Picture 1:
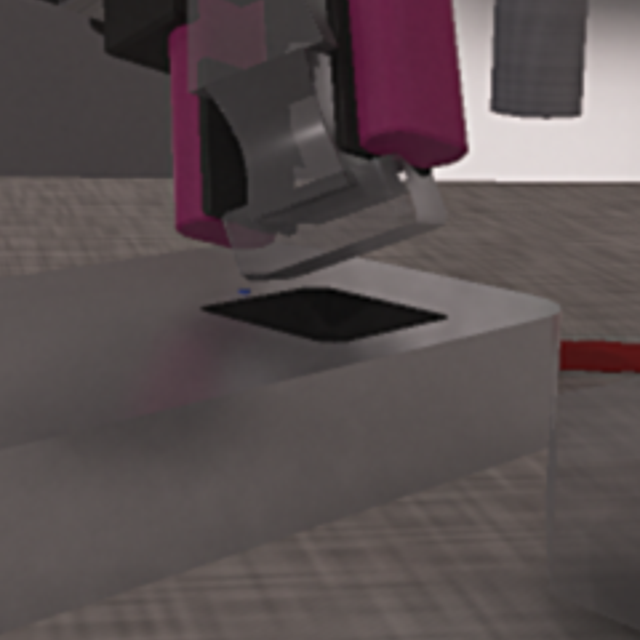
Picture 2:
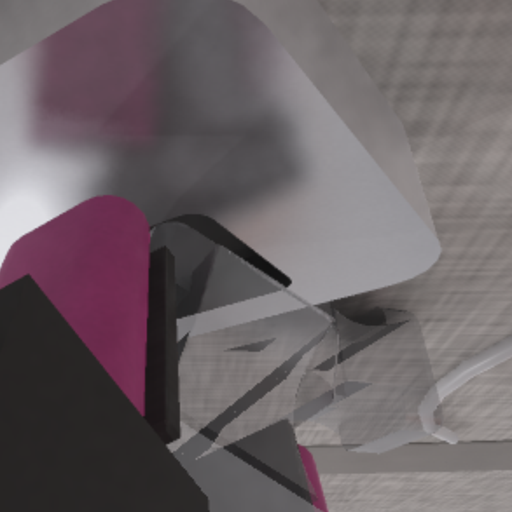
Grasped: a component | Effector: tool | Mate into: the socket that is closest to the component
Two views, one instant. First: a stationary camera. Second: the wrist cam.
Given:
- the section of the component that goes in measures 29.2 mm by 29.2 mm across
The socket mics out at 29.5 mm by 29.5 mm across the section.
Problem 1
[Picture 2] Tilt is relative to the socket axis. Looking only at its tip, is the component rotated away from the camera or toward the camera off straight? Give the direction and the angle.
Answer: Away from the camera, 21°
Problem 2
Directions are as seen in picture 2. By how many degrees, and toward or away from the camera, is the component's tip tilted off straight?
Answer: 21 degrees, away from the camera.
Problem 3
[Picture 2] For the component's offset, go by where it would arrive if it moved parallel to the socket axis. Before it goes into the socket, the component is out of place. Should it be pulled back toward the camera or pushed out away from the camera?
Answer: Pushed out
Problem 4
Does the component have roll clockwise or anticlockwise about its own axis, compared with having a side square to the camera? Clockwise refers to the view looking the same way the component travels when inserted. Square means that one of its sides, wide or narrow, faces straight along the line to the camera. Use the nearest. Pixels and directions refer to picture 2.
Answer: Clockwise
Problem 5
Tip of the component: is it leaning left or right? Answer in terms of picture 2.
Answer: Right.
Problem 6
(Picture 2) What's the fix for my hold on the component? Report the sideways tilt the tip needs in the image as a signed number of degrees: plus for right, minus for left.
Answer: -16°
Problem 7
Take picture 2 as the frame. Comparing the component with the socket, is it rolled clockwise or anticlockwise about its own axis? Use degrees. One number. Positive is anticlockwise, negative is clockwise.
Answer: 28
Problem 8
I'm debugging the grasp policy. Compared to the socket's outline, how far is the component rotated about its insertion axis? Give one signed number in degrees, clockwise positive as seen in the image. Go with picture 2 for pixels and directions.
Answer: -28°
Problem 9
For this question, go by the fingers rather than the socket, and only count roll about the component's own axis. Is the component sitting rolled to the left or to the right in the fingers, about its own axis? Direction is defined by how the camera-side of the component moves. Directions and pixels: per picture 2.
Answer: Left
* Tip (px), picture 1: (349,252)
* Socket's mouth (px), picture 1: (324,312)
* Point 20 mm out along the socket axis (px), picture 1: (329,185)
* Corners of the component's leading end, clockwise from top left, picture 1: (243,282), (412,222), (449,224), (294,279)
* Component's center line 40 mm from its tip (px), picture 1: (271,17)
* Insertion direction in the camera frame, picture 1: [-0.04, 1.00, 0.09]
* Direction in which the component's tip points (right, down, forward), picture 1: [0.31, 0.93, -0.19]
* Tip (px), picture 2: (204,321)
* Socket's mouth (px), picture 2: (173,276)
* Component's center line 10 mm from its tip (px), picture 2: (186,377)
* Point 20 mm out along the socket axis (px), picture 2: (174,409)
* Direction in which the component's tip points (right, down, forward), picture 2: [0.29, -0.49, 0.82]
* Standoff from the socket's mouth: 8.8 mm
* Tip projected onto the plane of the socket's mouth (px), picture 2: (202,266)
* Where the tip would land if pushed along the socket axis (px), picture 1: (347,307)
